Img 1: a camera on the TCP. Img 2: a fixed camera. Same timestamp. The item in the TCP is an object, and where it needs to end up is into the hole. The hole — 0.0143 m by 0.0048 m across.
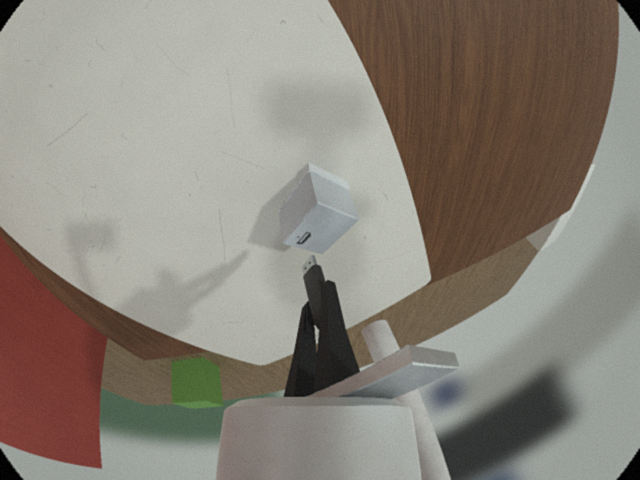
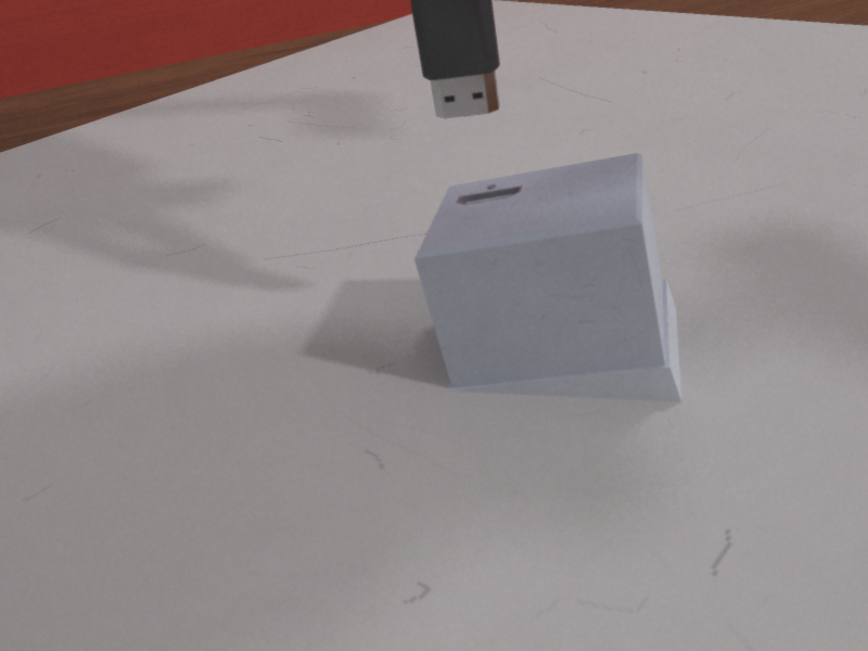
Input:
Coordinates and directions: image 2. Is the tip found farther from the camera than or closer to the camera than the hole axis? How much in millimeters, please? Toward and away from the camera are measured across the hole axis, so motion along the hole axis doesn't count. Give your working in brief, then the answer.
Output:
Image 2: tip at x=467, y=113, hole at x=488, y=196
Image 1: tip at x=309, y=261, hole at x=304, y=238
Let g be the gap along the axis, d the offset away from image 2's camera, and s the offset to the right in image 2
s ≈ -0.1 mm
In image 2 it looks 18.6 mm out along the axis: 0.94 g + 0.35 d = 18.6
In image 1 it looks 0.7 mm across the axis (right is positive): -0.91 d + 0.42 s = 0.7
Solving: g = 20.1 mm, d = -0.8 mm
So: 0.8 mm closer
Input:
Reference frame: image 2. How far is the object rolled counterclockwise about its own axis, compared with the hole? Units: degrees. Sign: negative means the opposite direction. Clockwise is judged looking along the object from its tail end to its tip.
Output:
3
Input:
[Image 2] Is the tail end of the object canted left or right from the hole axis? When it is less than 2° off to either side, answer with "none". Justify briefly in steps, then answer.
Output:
Tip at x=467, y=113
20 mm back along its center line: x=453, y=20
If it were straight, that would be at x=445, y=21
The difference has a component of 8.9 px right
At about 4.81 px/mm, that's 8.9 / 4.81 = 1.9 mm
Its tail end leans asin(1.9 / 20) = 5° that way, so its tip points left
So: Right
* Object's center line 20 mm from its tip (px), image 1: x=315, y=285
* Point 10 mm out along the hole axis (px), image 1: x=306, y=249
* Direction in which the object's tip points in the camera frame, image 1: [-0.23, -0.72, 0.66]
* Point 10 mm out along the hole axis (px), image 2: x=478, y=155
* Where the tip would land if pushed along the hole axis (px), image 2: x=488, y=197
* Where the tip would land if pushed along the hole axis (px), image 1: x=305, y=238
